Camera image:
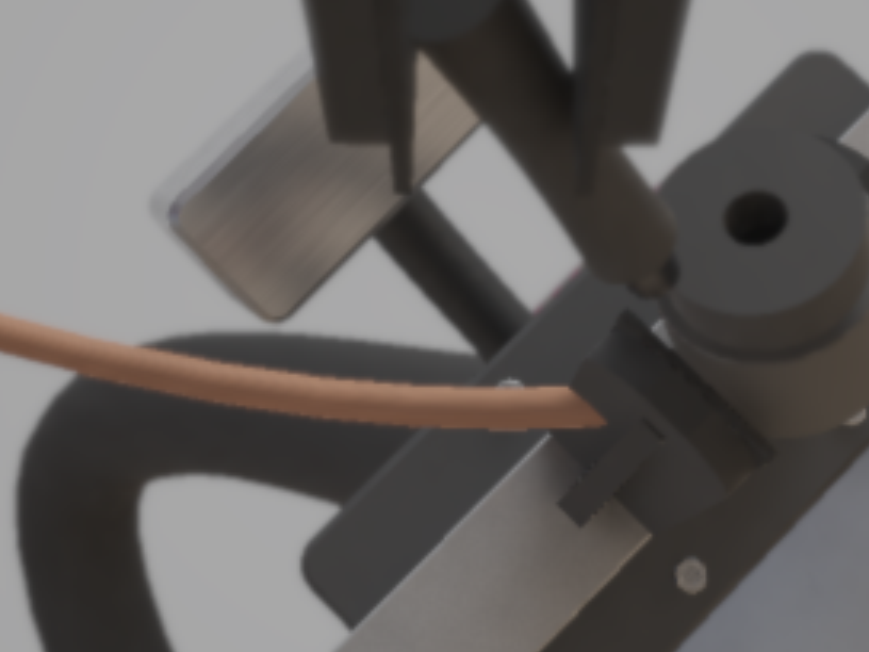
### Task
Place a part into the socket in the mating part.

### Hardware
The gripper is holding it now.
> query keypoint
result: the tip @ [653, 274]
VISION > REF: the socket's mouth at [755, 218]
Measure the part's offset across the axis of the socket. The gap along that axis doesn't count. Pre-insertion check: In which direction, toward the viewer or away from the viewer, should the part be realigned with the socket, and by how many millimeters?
Away from the viewer, 3.7 mm

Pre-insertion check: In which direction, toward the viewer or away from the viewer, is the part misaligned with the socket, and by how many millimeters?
Toward the viewer, 3.7 mm

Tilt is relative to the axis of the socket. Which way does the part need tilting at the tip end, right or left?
Left

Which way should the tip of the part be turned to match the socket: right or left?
Left

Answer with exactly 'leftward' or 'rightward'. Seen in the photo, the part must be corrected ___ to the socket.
rightward

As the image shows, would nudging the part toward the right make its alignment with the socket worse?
No

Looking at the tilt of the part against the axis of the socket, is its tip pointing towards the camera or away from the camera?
Towards
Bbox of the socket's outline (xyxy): [723, 191, 787, 246]
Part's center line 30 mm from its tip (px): [512, 76]
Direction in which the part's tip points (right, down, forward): [0.43, 0.46, 0.78]
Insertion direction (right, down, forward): [0.30, 0.47, 0.83]
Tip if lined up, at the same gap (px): [750, 202]
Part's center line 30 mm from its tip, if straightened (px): [568, 70]
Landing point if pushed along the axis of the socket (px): [659, 289]
